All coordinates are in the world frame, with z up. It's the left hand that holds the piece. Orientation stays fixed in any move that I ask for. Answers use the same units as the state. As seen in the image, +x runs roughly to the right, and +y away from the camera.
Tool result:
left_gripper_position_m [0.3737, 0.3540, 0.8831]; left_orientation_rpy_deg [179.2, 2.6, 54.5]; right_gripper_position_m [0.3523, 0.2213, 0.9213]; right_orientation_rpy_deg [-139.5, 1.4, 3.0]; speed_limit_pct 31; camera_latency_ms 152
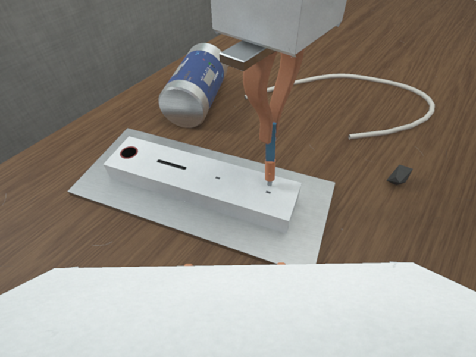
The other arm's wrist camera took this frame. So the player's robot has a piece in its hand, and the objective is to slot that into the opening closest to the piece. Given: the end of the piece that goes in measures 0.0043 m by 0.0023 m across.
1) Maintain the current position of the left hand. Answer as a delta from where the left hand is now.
[0.0000, 0.0000, 0.0000]
